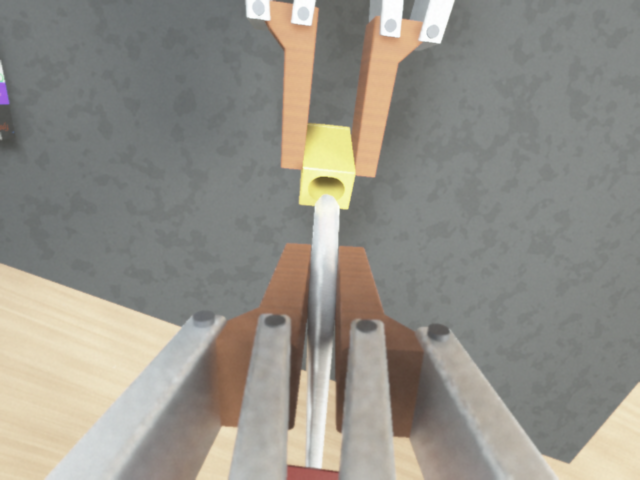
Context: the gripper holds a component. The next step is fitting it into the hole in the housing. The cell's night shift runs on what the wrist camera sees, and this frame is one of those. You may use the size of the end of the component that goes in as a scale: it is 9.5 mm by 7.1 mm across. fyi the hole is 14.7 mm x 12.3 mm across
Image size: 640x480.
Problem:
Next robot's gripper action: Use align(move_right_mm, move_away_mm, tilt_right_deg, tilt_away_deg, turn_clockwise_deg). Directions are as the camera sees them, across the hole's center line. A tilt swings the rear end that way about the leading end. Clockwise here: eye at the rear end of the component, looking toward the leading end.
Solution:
align(-0.4, -3.9, 4, -11, -18)
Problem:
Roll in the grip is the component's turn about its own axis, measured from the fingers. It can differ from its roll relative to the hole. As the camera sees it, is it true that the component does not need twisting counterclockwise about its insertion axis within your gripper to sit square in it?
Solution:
No
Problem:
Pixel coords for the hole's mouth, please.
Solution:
(326, 189)
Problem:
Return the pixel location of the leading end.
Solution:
(327, 198)
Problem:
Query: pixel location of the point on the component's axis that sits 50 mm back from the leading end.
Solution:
(321, 311)
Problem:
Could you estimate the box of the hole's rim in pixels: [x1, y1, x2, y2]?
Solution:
[307, 175, 344, 202]
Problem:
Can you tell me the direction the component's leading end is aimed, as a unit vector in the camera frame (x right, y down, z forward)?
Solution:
[0.05, -0.79, 0.61]
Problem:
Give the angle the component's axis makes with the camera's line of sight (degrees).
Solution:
47 deg
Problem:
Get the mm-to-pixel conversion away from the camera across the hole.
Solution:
2.1
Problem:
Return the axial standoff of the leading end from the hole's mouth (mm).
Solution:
1 mm
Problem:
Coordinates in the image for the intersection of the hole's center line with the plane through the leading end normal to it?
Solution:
(326, 190)
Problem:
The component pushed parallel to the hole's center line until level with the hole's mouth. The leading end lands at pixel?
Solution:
(327, 197)
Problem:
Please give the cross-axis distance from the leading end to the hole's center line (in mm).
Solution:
4 mm
